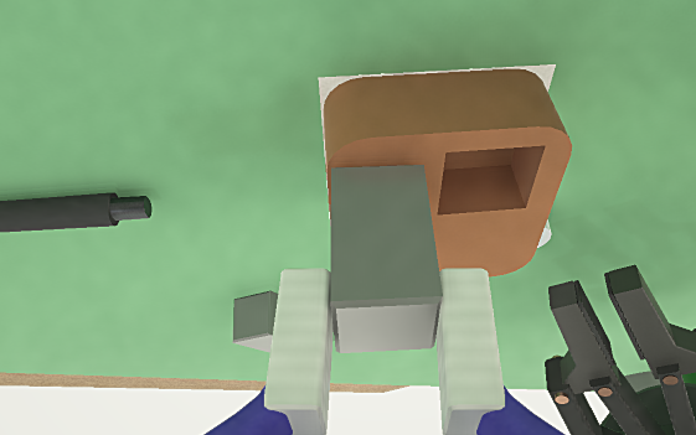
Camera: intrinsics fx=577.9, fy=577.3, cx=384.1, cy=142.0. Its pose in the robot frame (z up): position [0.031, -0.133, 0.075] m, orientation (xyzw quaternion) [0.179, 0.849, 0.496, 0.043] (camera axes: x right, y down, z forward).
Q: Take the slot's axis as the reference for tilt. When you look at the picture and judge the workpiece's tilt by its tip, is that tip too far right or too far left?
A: The tip is too far right.
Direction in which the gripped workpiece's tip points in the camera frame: [-0.06, -0.72, 0.70]
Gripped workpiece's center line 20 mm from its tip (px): [382, 275]
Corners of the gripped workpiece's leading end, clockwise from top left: [335, 167], [418, 164], [414, 214], [339, 218]
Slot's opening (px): [488, 182]

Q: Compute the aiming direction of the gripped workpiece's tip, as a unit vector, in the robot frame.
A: [0.04, 0.24, -0.97]

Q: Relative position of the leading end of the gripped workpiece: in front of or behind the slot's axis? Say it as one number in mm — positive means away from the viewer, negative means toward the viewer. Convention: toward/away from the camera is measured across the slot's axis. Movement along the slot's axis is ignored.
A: -5.3

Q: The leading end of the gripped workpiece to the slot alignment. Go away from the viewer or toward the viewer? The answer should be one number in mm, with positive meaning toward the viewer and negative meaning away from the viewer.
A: -5.3

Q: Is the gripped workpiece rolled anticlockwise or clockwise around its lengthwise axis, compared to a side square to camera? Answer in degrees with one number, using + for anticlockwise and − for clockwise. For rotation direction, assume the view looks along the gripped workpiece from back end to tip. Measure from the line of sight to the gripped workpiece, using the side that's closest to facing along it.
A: -3

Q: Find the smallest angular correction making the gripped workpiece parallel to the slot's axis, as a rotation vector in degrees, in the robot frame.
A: [-1, -3, -1]
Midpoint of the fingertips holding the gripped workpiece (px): [384, 288]
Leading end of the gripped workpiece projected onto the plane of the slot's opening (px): [377, 190]

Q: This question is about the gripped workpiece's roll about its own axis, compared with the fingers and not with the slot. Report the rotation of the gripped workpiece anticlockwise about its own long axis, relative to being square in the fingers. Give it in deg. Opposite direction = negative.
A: -1
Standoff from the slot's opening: 0.6 mm

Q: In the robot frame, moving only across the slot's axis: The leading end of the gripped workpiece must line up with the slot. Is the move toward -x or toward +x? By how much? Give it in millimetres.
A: -x, 22.3 mm
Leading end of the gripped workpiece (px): [377, 192]

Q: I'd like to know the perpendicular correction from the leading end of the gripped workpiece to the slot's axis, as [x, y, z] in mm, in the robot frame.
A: [-22.3, 9.5, 0.0]
